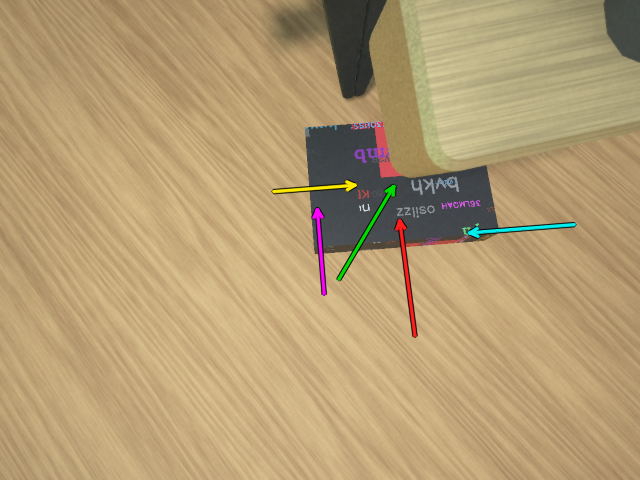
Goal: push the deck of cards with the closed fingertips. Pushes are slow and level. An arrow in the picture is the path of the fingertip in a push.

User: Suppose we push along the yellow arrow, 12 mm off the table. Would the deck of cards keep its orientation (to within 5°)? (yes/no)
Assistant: yes
